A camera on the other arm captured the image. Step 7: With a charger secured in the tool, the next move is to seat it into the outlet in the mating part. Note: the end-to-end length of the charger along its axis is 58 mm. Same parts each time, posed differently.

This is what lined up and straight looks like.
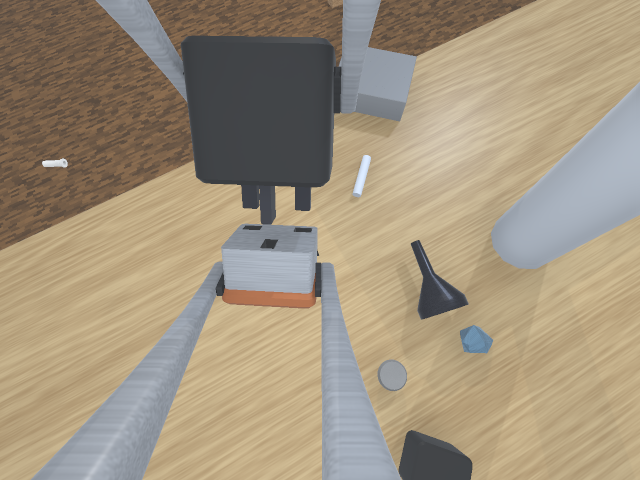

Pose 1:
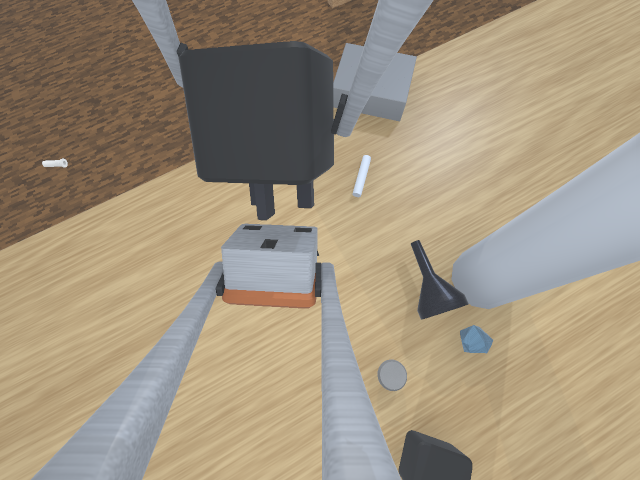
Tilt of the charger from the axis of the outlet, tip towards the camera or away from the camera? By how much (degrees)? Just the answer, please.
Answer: towards, 1 degree

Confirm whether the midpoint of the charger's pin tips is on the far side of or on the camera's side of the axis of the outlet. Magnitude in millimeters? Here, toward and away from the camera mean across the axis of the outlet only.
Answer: far side, 7.4 mm
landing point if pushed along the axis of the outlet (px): (274, 230)
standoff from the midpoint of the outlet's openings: 8.1 mm

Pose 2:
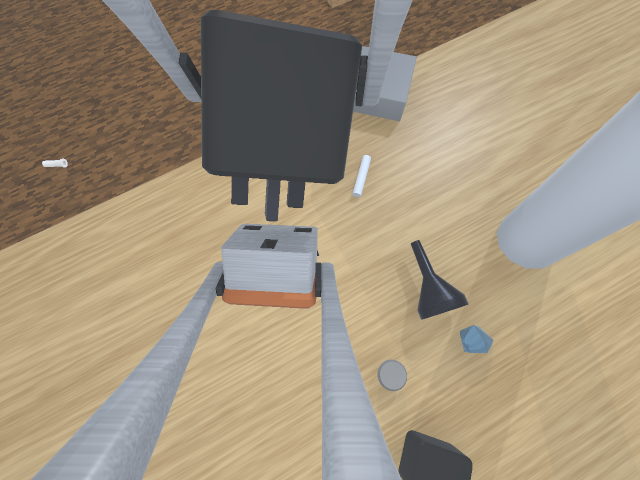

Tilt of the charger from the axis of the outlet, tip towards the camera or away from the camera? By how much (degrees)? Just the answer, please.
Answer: 0 degrees

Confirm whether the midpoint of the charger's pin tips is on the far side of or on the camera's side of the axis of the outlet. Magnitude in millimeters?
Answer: camera's side, 5.1 mm
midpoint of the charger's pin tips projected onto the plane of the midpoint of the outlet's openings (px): (270, 241)
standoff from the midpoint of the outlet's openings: 12.0 mm

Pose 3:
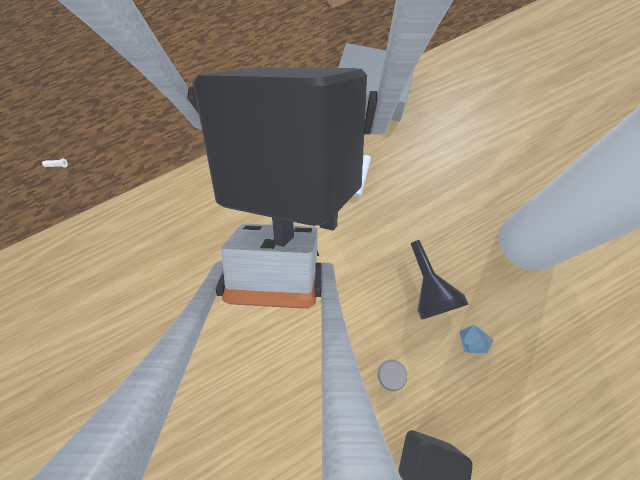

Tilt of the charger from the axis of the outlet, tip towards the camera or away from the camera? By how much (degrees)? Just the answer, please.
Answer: away, 9 degrees

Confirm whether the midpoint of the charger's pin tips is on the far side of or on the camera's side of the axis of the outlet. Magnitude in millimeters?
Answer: camera's side, 1.2 mm
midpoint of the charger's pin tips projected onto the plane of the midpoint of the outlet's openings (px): (294, 237)
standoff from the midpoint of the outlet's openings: 1.9 mm

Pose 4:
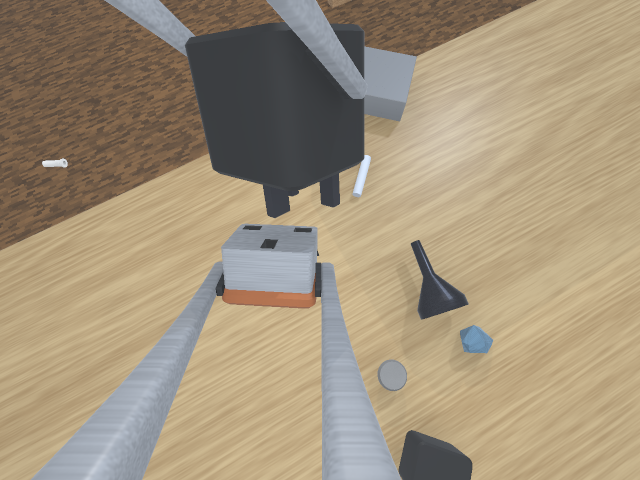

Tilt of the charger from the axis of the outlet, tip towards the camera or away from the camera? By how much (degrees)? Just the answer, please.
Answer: away, 6 degrees

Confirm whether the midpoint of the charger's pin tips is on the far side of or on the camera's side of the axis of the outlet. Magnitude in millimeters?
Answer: camera's side, 1.8 mm
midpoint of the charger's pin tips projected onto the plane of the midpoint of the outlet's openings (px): (293, 238)
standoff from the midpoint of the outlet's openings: 12.8 mm

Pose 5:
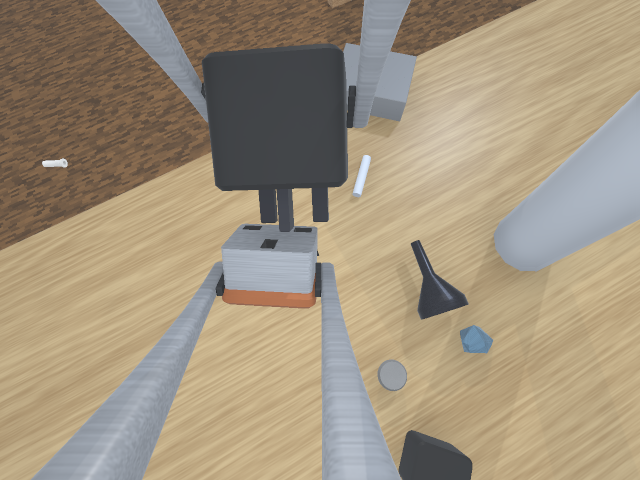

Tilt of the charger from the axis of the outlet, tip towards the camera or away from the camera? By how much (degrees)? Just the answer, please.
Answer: towards, 9 degrees

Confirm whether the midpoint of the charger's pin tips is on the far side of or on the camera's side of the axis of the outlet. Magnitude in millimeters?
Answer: camera's side, 3.0 mm
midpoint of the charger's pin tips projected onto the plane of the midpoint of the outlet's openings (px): (291, 239)
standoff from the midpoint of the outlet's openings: 5.4 mm

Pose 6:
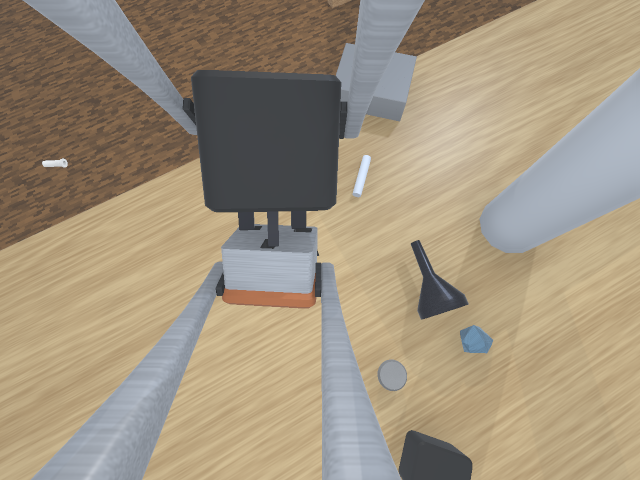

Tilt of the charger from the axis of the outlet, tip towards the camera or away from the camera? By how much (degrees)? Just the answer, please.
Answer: 0 degrees

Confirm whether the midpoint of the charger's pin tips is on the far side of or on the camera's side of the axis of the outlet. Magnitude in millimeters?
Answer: far side, 0.1 mm
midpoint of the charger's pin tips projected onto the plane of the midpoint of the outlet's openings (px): (273, 236)
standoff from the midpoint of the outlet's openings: 0.1 mm

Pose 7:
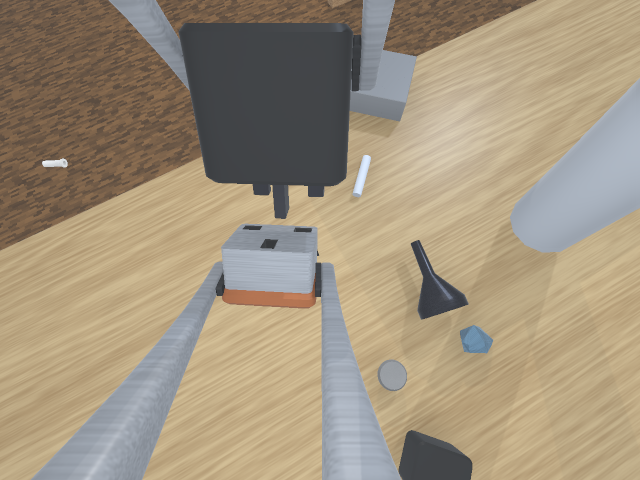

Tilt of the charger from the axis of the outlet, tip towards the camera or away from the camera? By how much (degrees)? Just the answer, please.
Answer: away, 10 degrees

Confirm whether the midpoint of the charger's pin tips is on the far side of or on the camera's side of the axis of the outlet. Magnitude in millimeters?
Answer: camera's side, 3.0 mm
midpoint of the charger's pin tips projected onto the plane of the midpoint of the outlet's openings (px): (286, 239)
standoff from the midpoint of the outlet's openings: 14.1 mm
